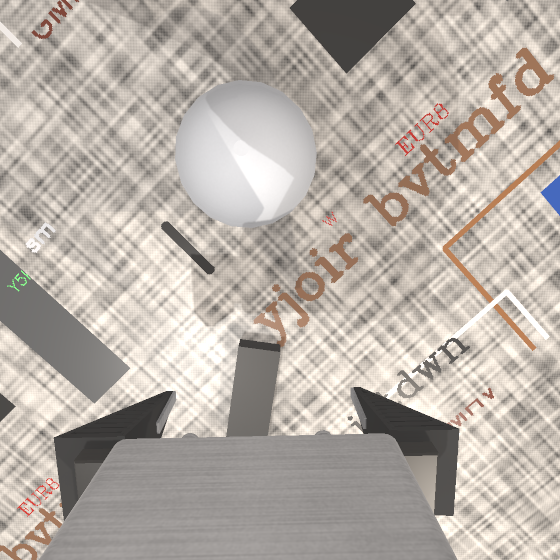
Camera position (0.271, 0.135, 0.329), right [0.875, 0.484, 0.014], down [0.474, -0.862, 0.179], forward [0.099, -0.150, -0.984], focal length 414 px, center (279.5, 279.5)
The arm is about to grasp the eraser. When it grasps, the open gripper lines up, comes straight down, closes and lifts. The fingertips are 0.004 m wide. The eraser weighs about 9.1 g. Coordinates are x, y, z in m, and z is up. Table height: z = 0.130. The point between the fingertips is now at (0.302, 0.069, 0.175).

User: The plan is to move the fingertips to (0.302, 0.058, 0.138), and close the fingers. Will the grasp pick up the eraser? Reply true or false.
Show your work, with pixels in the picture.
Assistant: Open fingertips: (183, 377) and (324, 374)
Their height above the table: 0.008 m
Way in: clear.
The fingers overlap it by 0.003 m from their tips.
Width at the pads: 0.020 m
Once gripped, the pads press on it about 10° from head-on.
Weight: about 9.1 g
Center of mass: (253, 393), 0.010 m horizontally from the middle of where it's gripped
The pads can hold that.
Answer: true
